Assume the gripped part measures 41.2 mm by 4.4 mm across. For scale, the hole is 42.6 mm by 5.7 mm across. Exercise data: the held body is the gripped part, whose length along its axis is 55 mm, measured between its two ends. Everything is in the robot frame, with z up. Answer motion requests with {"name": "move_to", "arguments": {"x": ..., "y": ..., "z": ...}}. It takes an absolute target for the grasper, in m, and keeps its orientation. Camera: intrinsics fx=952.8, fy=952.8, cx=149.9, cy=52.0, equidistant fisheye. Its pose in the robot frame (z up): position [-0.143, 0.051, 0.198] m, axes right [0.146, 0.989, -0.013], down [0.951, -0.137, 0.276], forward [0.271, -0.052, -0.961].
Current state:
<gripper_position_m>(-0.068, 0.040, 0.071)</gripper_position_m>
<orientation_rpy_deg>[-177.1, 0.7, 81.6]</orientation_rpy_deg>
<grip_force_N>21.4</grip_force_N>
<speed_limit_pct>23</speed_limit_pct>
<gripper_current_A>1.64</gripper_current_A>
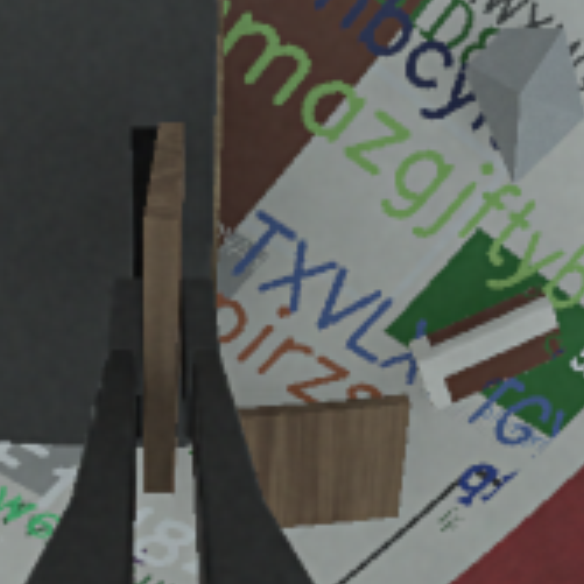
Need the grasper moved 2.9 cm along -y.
{"name": "move_to", "arguments": {"x": -0.068, "y": 0.011, "z": 0.071}}
